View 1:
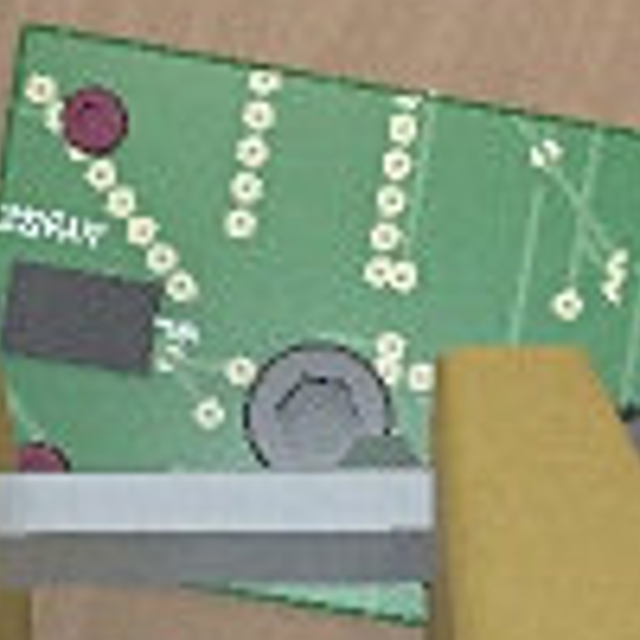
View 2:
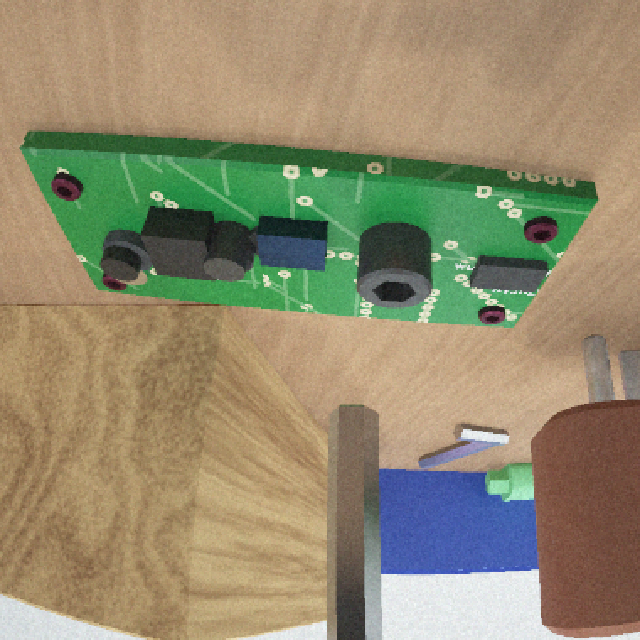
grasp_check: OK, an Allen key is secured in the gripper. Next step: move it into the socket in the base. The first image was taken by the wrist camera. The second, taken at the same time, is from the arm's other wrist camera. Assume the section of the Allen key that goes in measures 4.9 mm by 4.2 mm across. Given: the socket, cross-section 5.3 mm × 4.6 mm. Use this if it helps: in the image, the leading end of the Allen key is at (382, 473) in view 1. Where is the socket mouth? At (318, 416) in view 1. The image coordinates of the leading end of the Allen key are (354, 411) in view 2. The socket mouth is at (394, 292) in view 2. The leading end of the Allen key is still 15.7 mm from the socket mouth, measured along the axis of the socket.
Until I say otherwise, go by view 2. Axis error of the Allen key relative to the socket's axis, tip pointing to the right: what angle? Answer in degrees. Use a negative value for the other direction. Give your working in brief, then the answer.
Tip at (354, 411)
20 mm back along its center line: (354, 615)
If it were straight, that would be at (348, 615)
The difference has a component of 6.1 px to the right
At about 11.35 px/mm, that's 6.1 / 11.35 = 0.5 mm
Its back end leans asin(0.5 / 20) = 1° that way, so its tip points to the left
Answer: -1
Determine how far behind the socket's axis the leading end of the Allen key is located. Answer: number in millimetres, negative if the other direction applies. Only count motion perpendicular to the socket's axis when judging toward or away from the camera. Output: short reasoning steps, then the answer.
Tip at (354, 411), socket at (394, 292)
Gap along the axis ≈ 15.7 mm
Pushed straight in, it lands at (361, 275)
Its miss has a component of 14.6 px toward the viewer
Scale that way ≈ 4.43 px/mm
Offset = 14.6 / 4.43 = 3.3 mm
Answer: -3.3
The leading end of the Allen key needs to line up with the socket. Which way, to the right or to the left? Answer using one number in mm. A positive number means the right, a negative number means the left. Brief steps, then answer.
Tip at (354, 411), socket at (394, 292)
Gap along the axis ≈ 15.7 mm
Pushed straight in, it lands at (361, 275)
Its miss has a component of 33.7 px to the left
Scale that way ≈ 8.74 px/mm
Offset = 33.7 / 8.74 = 3.9 mm
Answer: 3.9
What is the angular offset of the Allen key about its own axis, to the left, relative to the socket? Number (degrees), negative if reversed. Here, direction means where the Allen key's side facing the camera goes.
10
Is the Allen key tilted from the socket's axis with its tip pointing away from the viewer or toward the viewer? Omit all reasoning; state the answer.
Away
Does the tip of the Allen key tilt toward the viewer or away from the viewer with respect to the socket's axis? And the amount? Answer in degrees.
Away, 4°
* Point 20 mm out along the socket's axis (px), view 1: (315, 401)
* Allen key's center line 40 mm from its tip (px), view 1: (367, 526)
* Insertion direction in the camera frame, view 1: [-0.04, -0.06, 1.00]
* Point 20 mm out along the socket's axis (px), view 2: (391, 462)
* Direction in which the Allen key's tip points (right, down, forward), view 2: [-0.05, -0.79, 0.62]
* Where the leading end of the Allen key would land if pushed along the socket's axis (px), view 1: (377, 477)
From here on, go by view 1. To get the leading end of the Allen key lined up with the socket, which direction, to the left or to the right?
Left
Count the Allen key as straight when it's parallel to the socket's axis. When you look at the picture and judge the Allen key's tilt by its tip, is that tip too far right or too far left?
The tip is too far right.
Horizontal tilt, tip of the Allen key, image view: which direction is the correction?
Left
